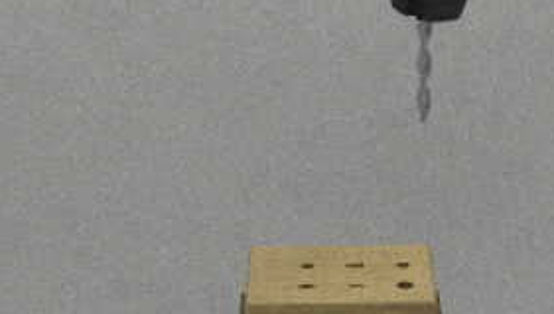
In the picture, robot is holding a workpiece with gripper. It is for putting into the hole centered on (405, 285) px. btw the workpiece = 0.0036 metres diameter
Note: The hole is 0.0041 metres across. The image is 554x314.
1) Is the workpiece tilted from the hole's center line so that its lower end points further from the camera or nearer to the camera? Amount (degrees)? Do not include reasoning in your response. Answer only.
nearer, 0.1°

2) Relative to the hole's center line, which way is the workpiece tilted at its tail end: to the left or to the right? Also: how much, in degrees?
right, 0.1°

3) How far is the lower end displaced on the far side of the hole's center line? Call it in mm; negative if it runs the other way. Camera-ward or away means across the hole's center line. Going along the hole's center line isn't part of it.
+2

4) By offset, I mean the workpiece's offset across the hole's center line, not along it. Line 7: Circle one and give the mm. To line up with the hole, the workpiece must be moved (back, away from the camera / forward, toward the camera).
Forward, toward the camera, 2 mm
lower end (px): [423, 120]
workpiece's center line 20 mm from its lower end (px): [424, 38]
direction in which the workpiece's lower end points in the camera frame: [0.00, 0.95, 0.32]
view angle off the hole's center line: 64.3°
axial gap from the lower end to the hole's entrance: 41 mm
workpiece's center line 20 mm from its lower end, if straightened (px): [423, 38]
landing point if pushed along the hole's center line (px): [421, 281]
